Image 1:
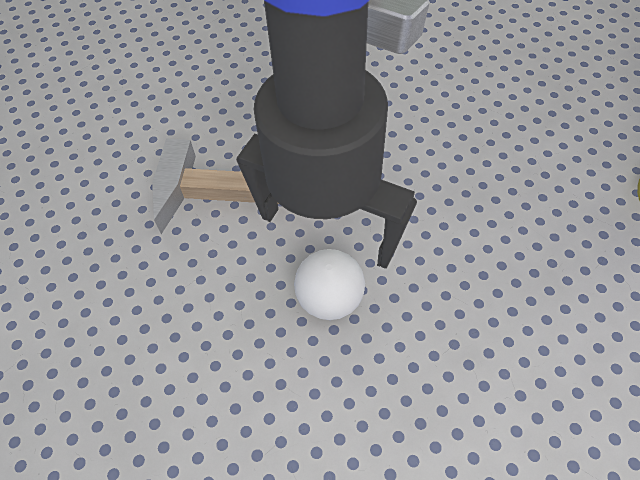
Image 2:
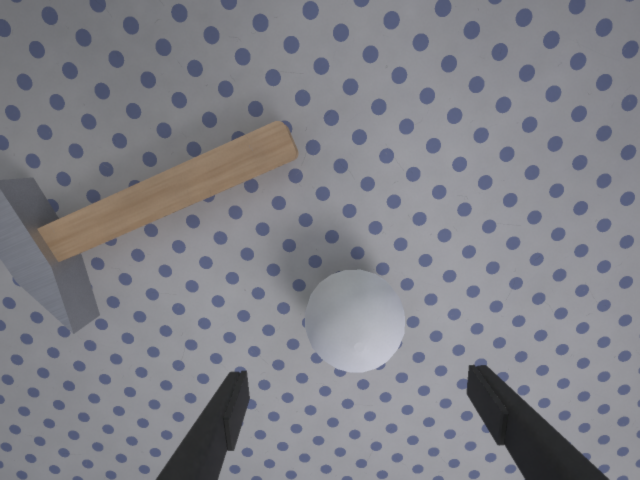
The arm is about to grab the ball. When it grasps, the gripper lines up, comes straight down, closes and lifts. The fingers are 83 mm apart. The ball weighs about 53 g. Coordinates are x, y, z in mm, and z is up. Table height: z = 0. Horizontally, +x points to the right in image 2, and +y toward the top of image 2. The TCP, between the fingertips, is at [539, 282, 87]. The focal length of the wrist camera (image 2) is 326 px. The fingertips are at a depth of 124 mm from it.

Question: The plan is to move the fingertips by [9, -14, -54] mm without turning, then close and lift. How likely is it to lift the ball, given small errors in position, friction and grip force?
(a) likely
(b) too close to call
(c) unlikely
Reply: a

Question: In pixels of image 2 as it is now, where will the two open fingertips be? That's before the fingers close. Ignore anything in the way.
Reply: [288, 340] and [439, 336]
